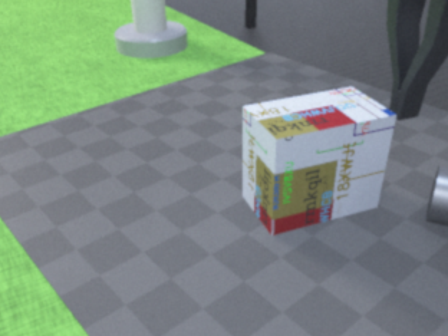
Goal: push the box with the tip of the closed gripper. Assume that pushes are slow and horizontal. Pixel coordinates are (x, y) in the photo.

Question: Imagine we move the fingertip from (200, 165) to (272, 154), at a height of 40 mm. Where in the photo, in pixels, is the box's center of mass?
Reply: (313, 158)

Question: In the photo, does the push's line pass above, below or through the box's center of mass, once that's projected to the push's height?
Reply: Through it

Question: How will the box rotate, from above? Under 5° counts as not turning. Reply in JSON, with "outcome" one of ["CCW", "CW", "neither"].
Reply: {"outcome": "neither"}
